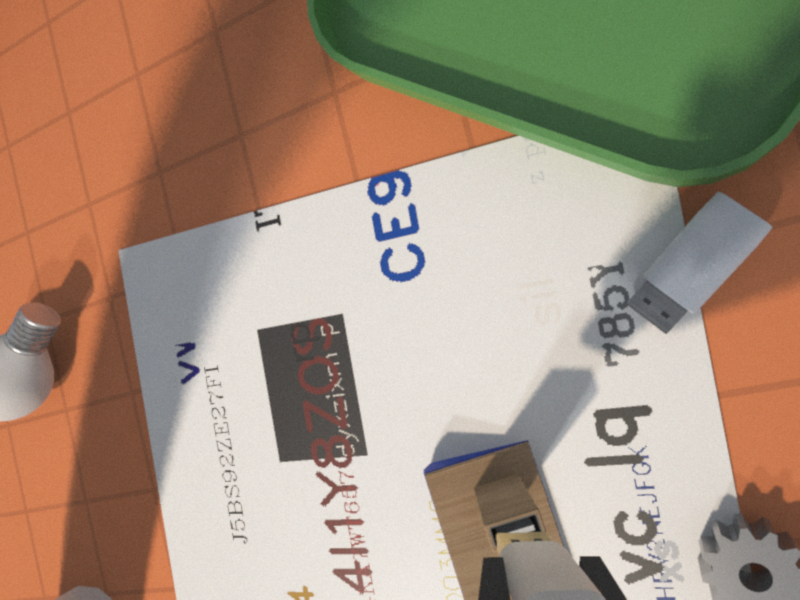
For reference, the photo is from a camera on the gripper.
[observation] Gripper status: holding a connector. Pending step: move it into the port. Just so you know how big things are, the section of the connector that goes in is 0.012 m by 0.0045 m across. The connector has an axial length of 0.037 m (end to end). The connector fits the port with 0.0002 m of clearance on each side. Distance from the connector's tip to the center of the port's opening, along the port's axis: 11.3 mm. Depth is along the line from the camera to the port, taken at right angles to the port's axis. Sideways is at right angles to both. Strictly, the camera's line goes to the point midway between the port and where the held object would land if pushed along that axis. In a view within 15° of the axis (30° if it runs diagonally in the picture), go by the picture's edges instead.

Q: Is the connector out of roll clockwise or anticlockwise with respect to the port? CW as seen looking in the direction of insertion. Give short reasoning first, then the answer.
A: Across its leading end, its midline runs from (496, 542) to (546, 540)
Matched to the port, that would run from (497, 549) to (545, 533)
So it's rolled about 16° clockwise
So: clockwise
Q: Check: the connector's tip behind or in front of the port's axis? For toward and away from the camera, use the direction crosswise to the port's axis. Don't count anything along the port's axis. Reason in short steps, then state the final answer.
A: Leading end at (521, 541), port at (515, 530)
Gap along the axis ≈ 11.3 mm
Pushed straight in, it lands at (515, 526)
Its miss has a component of 4.2 px toward the viewer
Scale that way ≈ 3.99 px/mm
Offset = 4.2 / 3.99 = 1.1 mm
So: in front
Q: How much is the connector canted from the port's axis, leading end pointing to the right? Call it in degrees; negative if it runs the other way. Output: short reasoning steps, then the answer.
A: Leading end at (521, 541)
20 mm back along its center line: (542, 576)
If it were straight, that would be at (536, 575)
The difference has a component of 5.4 px to the right
At about 4.87 px/mm, that's 5.4 / 4.87 = 1.1 mm
Its back end leans asin(1.1 / 20) = 3° that way, so its leading end points to the left
So: -3
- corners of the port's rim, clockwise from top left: (490, 528), (535, 514), (541, 532), (496, 546)
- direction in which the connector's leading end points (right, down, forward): [0.00, 0.07, 1.00]
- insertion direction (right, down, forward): [0.06, 0.07, 1.00]
